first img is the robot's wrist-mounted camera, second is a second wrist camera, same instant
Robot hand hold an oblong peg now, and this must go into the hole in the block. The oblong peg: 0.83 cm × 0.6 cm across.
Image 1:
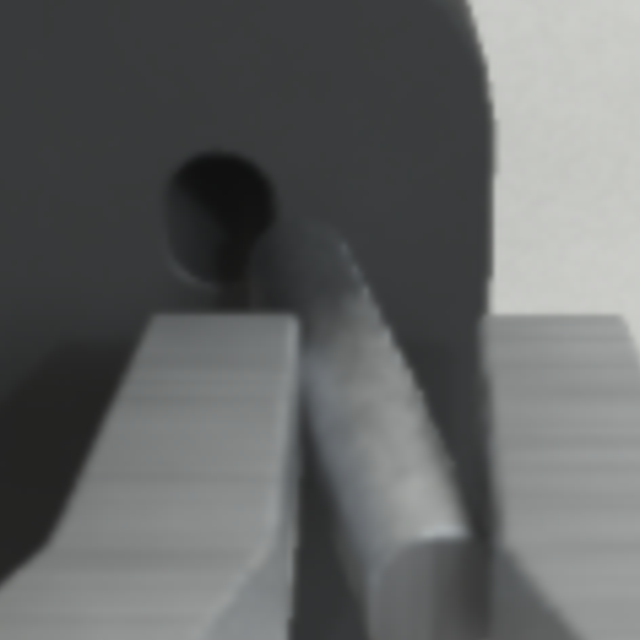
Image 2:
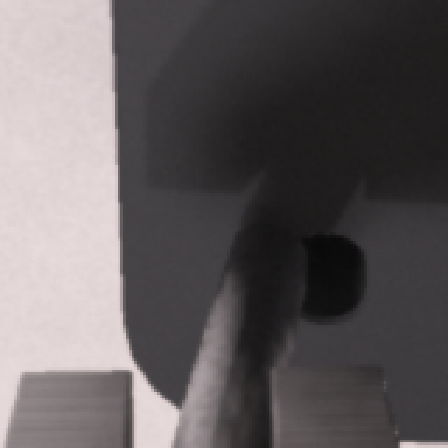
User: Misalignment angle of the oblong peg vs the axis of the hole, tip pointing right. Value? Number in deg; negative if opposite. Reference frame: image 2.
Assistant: 10
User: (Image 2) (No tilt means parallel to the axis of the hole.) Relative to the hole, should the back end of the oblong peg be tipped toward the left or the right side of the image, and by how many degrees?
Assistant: Toward the right side, 10 degrees
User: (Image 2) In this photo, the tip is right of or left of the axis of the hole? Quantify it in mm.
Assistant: left, 4.5 mm
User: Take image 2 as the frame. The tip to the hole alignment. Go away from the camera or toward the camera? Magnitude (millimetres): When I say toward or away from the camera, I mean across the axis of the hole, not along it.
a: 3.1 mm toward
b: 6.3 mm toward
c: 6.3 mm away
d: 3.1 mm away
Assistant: d
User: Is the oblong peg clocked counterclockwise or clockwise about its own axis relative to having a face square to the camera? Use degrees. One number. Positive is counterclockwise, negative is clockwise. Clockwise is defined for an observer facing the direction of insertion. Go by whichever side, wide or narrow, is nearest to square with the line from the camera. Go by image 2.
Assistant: 11
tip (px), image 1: [298, 279]
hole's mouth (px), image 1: [219, 223]
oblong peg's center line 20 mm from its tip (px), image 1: [375, 463]
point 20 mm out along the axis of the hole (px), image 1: [210, 401]
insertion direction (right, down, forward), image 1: [-0.06, -0.53, 0.84]
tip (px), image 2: [269, 264]
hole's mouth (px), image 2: [326, 279]
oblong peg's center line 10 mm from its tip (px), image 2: [242, 366]
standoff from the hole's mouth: 1.6 mm
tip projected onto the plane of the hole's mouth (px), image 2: [269, 248]
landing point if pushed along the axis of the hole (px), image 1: [297, 266]
